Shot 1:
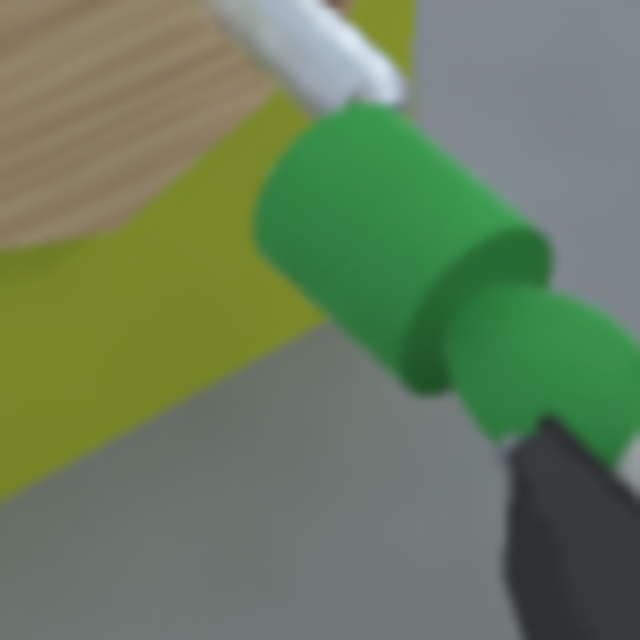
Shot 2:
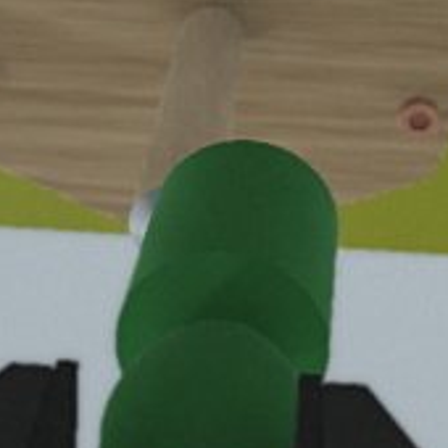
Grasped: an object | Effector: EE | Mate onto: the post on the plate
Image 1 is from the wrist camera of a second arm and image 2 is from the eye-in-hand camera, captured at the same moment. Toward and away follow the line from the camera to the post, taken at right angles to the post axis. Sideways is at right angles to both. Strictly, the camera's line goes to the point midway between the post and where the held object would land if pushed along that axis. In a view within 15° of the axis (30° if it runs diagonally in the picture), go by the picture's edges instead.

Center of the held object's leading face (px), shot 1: (328, 182)
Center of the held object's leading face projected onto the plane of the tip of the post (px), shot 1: (322, 176)
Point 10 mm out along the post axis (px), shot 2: (158, 297)
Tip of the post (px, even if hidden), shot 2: (171, 235)
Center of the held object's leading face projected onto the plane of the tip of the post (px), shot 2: (246, 217)
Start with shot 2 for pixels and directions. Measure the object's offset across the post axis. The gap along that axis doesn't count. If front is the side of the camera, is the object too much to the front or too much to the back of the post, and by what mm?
Too much to the front, 3.0 mm.
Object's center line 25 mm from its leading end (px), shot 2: (212, 395)
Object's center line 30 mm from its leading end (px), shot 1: (568, 392)
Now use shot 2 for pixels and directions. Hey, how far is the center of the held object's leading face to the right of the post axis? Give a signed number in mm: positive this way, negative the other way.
6.5
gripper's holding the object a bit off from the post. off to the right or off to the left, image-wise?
to the right
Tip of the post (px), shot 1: (386, 124)
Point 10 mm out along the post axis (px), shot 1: (459, 191)
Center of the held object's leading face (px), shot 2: (246, 222)
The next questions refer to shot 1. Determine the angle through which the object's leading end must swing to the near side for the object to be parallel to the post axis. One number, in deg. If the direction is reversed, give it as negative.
-1
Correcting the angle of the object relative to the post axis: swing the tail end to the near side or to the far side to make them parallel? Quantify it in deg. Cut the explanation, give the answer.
Near side, 1°
